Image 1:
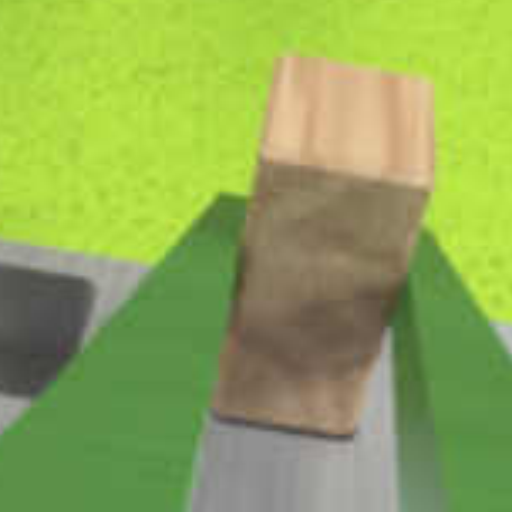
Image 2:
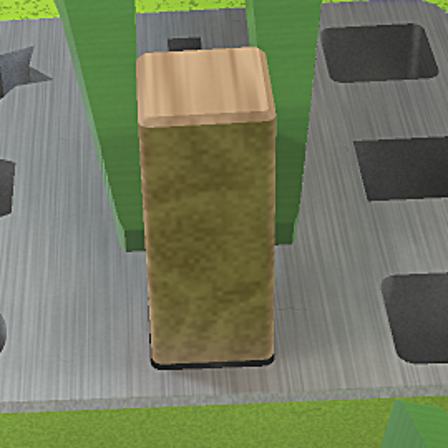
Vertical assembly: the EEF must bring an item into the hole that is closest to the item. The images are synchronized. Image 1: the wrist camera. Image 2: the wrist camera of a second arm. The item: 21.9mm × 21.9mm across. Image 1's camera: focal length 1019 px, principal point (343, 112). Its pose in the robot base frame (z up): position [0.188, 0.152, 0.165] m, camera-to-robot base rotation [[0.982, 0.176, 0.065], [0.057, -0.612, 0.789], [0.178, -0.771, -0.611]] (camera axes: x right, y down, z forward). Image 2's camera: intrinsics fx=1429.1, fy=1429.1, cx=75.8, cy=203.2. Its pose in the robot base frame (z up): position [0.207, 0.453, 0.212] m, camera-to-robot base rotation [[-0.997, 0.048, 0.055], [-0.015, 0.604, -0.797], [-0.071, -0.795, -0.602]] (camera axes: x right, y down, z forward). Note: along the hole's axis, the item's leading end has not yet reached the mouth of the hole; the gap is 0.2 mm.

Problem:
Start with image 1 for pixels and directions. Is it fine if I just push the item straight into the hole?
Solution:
Yes. It's lined up and straight, so push it straight in.
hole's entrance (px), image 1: (289, 372)
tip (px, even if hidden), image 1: (289, 370)
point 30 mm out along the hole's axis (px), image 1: (320, 241)
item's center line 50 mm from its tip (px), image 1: (347, 132)
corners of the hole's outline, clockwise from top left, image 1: (230, 306), (362, 328), (355, 444), (208, 421)
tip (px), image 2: (209, 325)
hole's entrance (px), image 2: (209, 326)
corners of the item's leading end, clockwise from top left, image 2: (155, 294), (257, 289), (267, 359), (159, 364)
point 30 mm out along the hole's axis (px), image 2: (206, 197)
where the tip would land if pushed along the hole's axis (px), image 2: (209, 326)
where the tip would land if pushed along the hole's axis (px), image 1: (289, 371)
